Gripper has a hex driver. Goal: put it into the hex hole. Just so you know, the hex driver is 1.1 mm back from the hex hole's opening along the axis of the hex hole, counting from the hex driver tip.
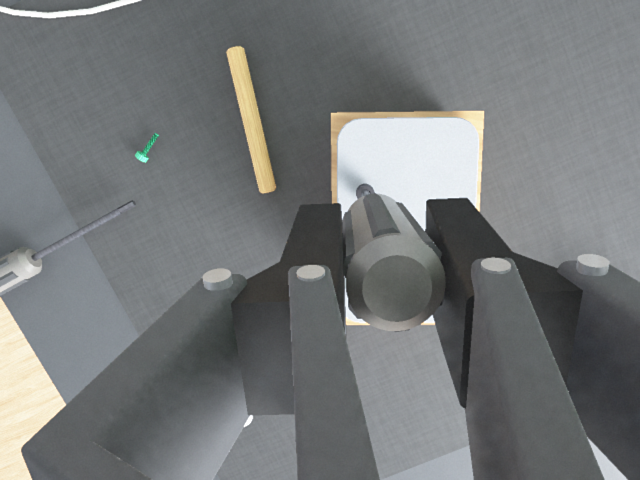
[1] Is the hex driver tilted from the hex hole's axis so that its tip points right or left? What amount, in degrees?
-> 0°

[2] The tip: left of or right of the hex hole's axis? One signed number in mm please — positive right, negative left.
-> -0.4

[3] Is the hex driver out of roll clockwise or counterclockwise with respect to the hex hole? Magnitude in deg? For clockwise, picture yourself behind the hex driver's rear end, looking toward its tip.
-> Counterclockwise, 2°

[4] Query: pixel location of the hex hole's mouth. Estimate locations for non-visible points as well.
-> [365, 194]

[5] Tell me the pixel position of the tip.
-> [364, 193]

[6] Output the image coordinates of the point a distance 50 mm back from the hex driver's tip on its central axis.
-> [370, 211]

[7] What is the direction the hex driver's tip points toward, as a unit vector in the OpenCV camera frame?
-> [0.03, -0.20, 0.98]

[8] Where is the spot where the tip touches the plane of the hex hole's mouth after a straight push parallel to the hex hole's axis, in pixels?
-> [364, 192]
